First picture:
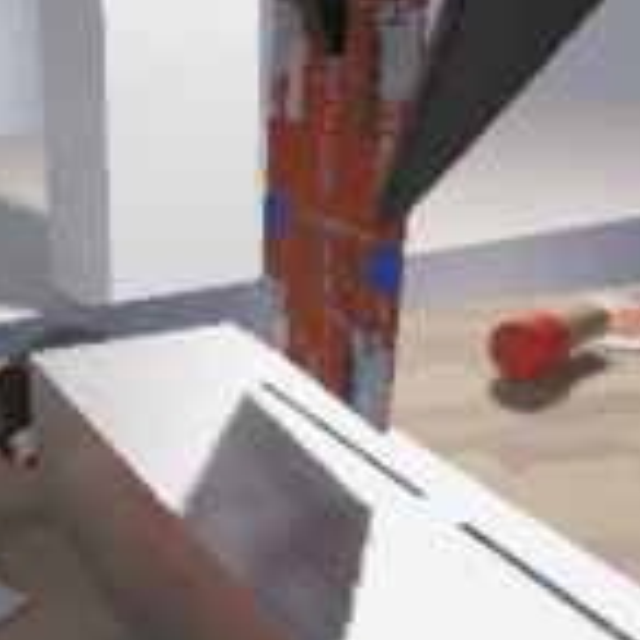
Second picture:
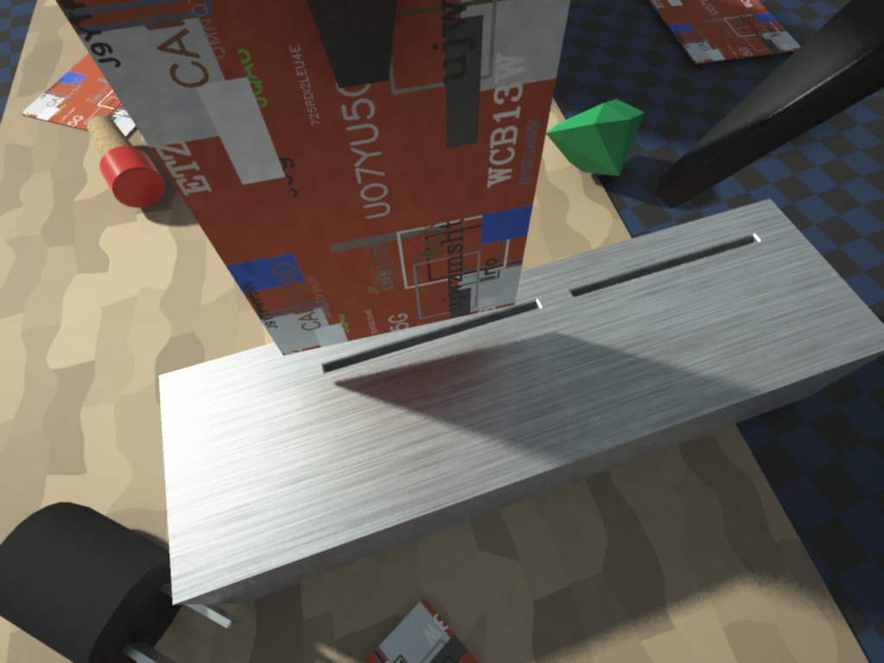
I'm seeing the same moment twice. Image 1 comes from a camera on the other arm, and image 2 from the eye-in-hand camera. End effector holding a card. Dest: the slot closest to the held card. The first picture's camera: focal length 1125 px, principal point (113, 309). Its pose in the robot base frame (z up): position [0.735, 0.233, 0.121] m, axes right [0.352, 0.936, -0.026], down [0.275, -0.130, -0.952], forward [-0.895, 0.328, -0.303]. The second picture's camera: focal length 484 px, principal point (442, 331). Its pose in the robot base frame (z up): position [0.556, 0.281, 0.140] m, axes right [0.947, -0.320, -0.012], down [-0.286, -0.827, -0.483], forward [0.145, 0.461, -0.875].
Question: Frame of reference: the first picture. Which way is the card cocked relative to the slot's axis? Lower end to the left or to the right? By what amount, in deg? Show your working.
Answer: Lower end at (314, 382)
50 mm back along its center line: (333, 114)
If it were straight, that would be at (322, 115)
The difference has a component of 10.9 px to the right
At about 5.86 px/mm, that's 10.9 / 5.86 = 1.9 mm
Its top leans asin(1.9 / 50) = 2° that way, so its lower end points to the left
Final answer: 2° left

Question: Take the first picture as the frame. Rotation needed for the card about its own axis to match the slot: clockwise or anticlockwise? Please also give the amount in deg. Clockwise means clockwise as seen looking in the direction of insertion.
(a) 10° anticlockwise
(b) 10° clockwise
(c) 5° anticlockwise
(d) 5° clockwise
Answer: c

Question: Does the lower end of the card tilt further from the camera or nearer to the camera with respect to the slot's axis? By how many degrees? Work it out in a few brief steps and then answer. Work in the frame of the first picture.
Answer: If it were straight, the card would be seen about 69° from end-on
It's seen about 70° from end-on
Its top leans 70 - 69 = 1° further from the camera, so its lower end points nearer to the camera
Final answer: 1° nearer

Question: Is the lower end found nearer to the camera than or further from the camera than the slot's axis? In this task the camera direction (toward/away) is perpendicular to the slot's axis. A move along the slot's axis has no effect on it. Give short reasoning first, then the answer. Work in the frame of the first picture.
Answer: The first picture: lower end at (314, 382), slot at (333, 433)
The second picture: lower end at (401, 328), slot at (434, 334)
Let g be the gap along the axis, d the offset away from the first picture's camera, and s the offset to the right in the first picture
s ≈ -3.8 mm
In the first picture it looks 9.3 mm out along the axis: 0.91 g + 0.4 d = 9.3
In the second picture it looks -7.5 mm across the axis (right is positive): -0.96 d + 0.27 s = -7.5
Solving: g = 7.3 mm, d = 6.7 mm
Final answer: Further
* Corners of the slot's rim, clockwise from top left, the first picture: (258, 384), (267, 382), (428, 495), (417, 498)
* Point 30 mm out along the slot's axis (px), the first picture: (339, 276)
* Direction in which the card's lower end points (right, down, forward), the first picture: [-0.01, 0.96, 0.29]
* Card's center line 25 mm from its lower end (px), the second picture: (388, 257)
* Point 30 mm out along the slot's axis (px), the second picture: (430, 259)
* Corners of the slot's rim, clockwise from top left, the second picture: (324, 364), (535, 300), (539, 307), (325, 371)
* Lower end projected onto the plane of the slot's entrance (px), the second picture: (404, 343)
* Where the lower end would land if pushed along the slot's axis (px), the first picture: (313, 417)

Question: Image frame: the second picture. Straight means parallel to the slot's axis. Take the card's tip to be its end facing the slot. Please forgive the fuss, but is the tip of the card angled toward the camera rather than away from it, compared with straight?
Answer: Yes

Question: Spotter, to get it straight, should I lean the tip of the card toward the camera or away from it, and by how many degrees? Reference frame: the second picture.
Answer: Away from the camera, 2°
